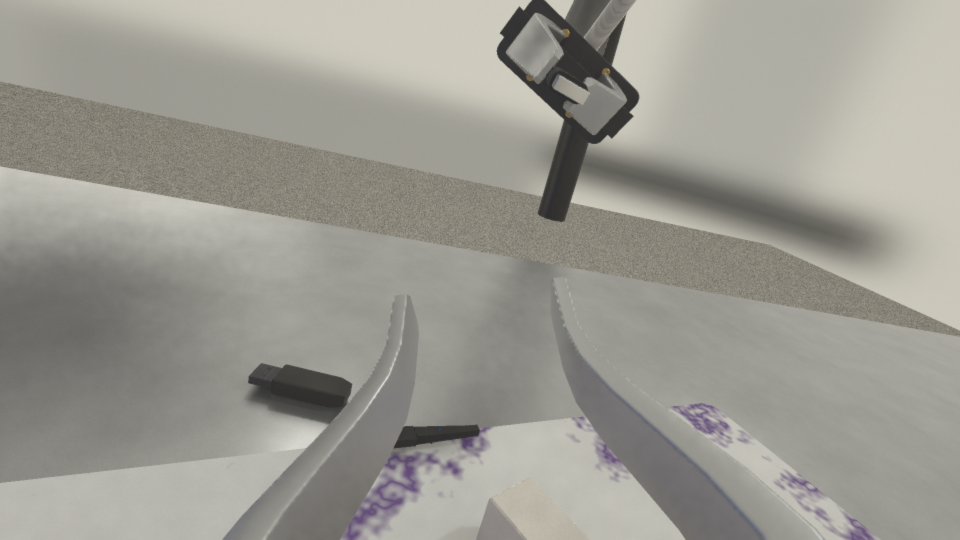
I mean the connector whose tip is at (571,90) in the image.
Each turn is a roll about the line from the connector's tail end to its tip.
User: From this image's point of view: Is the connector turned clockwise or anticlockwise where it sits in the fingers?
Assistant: anticlockwise
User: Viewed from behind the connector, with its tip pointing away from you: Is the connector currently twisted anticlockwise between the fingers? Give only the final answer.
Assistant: no
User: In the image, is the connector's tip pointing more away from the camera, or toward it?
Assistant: toward
